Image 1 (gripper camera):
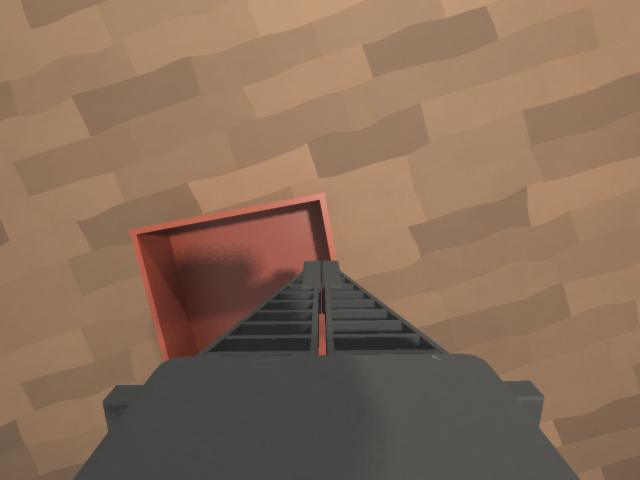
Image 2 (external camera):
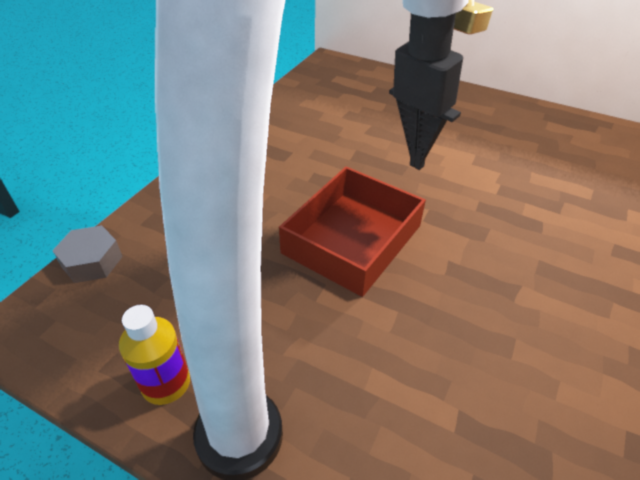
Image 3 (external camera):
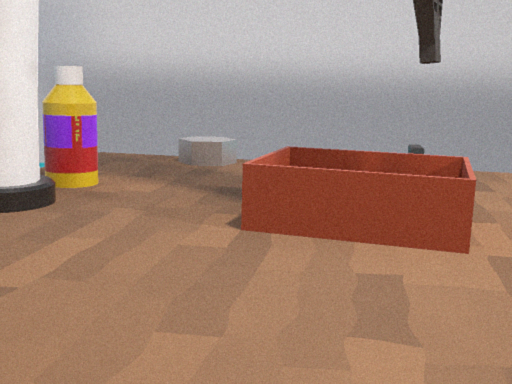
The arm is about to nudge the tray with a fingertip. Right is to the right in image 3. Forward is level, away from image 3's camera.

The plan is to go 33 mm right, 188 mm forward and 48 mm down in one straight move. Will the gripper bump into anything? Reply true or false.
false
